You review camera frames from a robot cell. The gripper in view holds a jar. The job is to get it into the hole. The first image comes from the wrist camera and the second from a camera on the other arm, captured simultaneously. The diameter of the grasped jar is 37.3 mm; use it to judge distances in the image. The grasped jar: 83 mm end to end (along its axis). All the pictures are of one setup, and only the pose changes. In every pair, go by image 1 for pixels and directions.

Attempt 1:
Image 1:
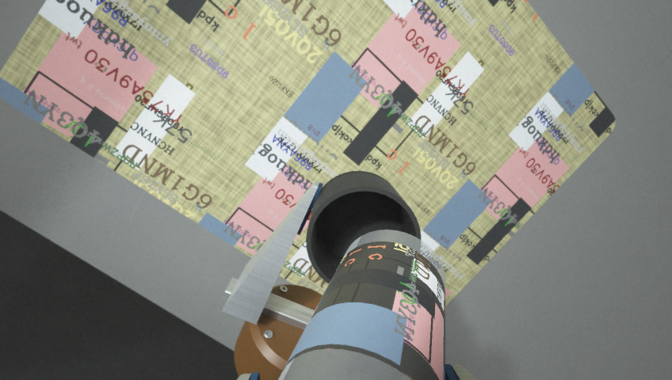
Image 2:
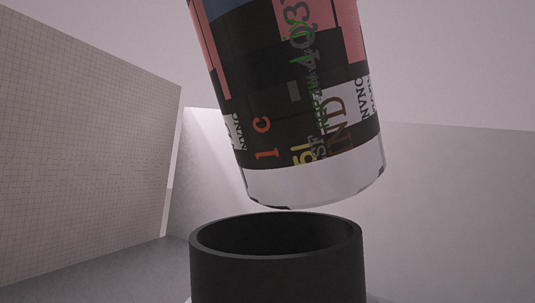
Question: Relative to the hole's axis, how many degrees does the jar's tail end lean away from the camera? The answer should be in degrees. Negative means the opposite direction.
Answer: 3
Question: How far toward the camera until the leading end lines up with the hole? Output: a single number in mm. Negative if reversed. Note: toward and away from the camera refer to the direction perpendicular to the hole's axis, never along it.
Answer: 9.2
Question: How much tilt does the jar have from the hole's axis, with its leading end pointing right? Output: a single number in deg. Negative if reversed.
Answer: 19
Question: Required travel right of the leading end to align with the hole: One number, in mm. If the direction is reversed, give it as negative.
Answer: -7.5
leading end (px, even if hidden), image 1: x=392, y=272
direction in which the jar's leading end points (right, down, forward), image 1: [0.31, -0.34, 0.89]

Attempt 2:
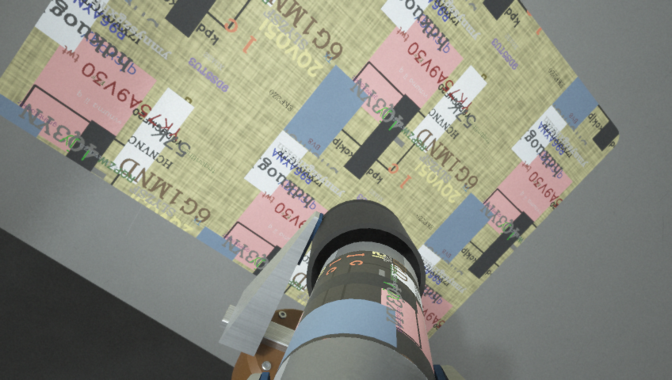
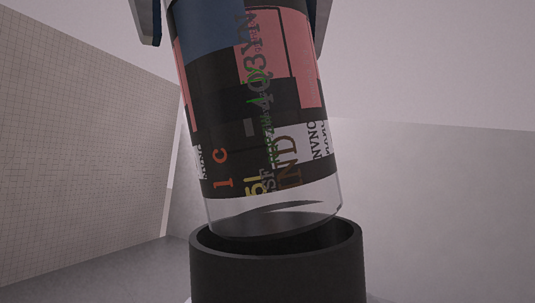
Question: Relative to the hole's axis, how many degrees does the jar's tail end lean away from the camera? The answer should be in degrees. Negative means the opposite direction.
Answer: -2
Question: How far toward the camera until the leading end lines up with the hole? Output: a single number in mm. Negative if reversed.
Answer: 0.8
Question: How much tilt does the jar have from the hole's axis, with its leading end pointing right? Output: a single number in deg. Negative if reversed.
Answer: 9
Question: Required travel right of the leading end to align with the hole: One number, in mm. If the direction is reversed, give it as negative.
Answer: -0.5
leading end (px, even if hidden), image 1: x=368, y=285
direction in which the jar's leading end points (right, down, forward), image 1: [0.17, -0.21, 0.96]

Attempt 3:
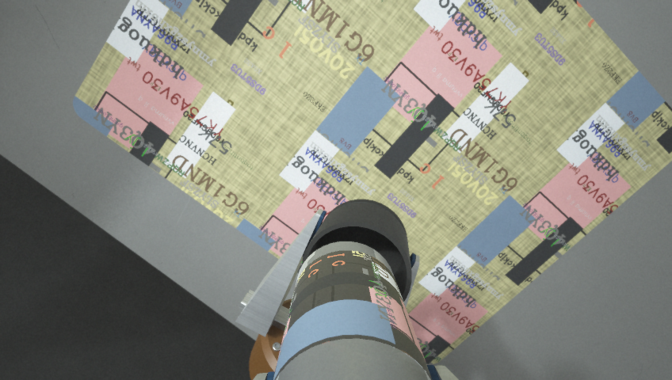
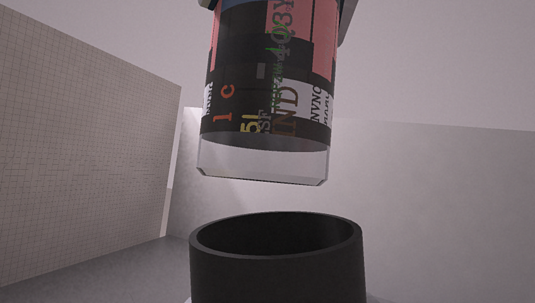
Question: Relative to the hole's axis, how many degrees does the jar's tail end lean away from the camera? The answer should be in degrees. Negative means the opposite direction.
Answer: -3
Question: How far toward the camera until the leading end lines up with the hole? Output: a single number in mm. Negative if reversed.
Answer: -1.6
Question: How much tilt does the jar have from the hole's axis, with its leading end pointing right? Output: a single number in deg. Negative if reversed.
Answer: -9
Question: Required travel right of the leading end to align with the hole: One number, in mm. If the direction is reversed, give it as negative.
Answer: 2.8
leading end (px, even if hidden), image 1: x=345, y=285
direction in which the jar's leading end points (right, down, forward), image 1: [0.02, -0.21, 0.98]

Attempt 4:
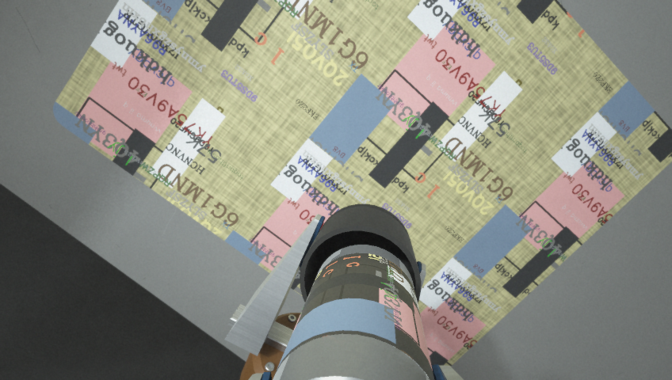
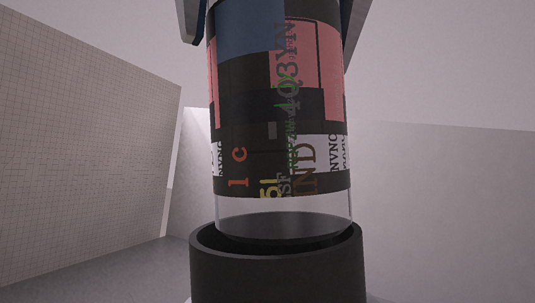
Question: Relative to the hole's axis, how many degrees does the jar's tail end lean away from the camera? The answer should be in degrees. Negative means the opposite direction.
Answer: 0
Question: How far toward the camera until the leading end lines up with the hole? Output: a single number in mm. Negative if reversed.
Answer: 1.4
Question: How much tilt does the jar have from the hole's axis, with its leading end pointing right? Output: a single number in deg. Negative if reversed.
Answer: 0
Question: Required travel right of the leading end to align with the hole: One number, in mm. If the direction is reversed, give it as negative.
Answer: -2.2
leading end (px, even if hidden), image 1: x=363, y=289
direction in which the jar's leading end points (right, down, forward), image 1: [0.14, -0.18, 0.97]

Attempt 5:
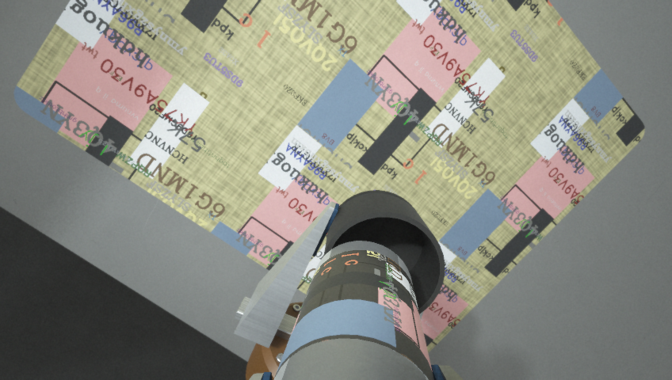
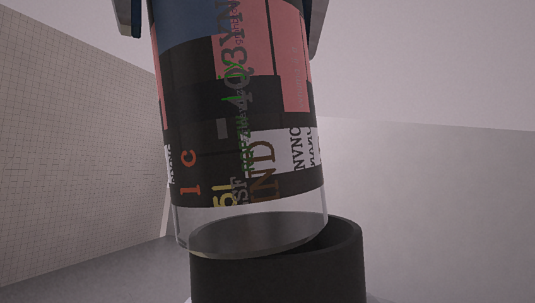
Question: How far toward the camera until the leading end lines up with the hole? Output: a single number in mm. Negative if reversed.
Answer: 3.9
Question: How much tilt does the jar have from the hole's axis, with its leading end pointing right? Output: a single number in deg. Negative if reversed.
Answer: 4
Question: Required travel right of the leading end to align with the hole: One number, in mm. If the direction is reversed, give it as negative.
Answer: 8.7
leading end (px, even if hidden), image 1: x=361, y=284
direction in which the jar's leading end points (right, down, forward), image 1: [0.13, -0.22, 0.97]
